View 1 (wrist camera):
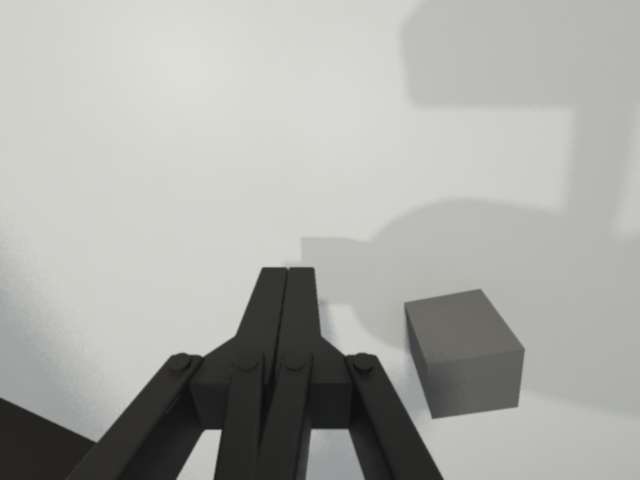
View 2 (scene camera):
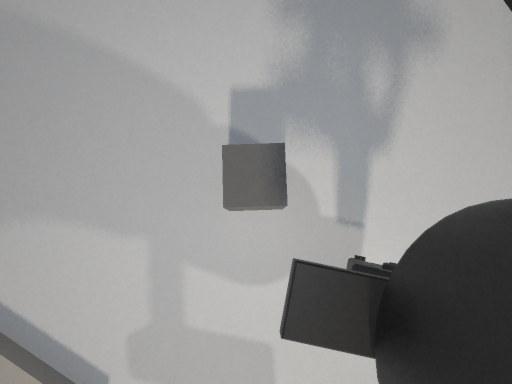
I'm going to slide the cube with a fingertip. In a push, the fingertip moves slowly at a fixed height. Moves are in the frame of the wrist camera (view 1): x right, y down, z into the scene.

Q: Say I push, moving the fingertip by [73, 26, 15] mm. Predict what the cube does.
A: It slides, and turns clockwise by about 15° (seen from above).

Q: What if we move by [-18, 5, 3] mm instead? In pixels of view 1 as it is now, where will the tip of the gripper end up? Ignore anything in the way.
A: [241, 299]

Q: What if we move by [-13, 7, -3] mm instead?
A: [249, 310]

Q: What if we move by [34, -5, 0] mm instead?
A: [385, 272]

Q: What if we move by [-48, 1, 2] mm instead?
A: [156, 290]

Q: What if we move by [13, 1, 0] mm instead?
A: [327, 290]
